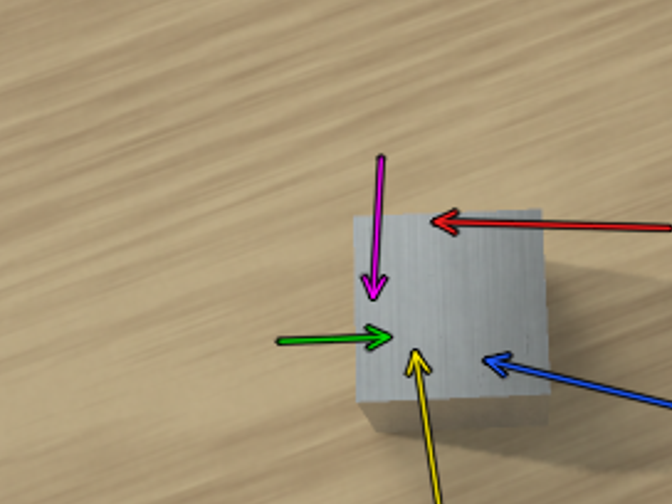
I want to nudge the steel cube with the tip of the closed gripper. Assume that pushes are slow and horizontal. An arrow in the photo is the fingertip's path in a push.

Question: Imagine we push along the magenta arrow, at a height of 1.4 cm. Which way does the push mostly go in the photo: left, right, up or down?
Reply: down

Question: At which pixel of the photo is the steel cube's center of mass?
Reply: (455, 325)

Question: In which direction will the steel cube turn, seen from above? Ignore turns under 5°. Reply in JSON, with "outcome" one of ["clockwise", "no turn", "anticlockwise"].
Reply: {"outcome": "anticlockwise"}
